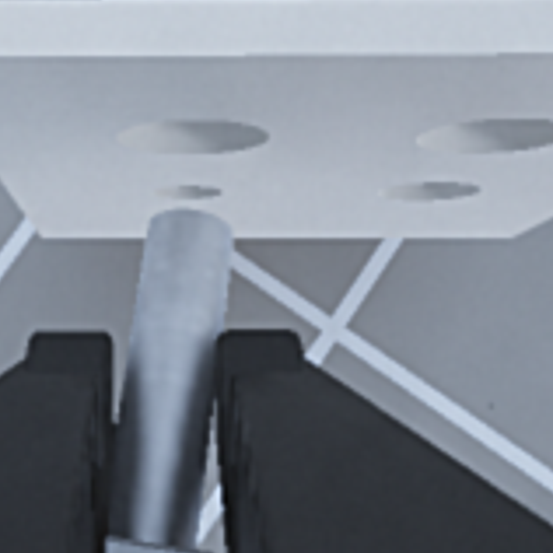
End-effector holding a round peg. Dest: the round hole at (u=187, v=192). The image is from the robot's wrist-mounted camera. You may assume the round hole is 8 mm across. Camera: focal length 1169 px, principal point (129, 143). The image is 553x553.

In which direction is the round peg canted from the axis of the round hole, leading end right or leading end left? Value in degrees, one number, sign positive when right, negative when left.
8
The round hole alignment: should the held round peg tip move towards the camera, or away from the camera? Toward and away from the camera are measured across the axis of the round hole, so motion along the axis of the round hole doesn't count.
away
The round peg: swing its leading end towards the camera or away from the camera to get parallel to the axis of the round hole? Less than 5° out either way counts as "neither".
towards
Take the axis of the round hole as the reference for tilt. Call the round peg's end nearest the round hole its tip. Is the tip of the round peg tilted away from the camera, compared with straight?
Yes
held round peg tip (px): (191, 230)
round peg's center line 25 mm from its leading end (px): (151, 511)
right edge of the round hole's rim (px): (223, 192)
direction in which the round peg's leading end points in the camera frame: [0.15, -0.84, 0.53]
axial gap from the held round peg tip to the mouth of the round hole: 8 mm
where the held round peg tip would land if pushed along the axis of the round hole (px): (190, 144)
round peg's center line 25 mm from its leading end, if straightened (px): (194, 523)
